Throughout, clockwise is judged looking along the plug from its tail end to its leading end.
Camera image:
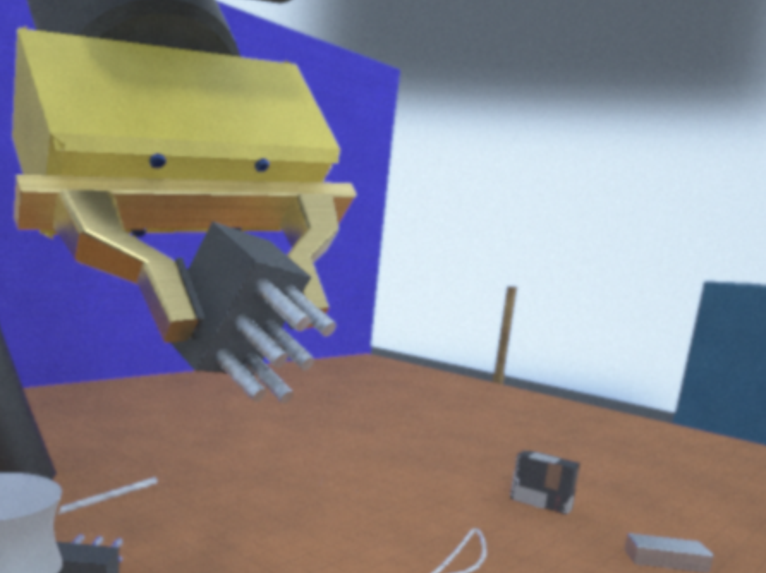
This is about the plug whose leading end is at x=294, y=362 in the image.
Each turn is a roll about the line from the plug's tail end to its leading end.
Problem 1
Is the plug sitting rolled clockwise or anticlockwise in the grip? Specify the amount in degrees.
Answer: 22 degrees anticlockwise
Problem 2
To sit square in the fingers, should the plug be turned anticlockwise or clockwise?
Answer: Clockwise
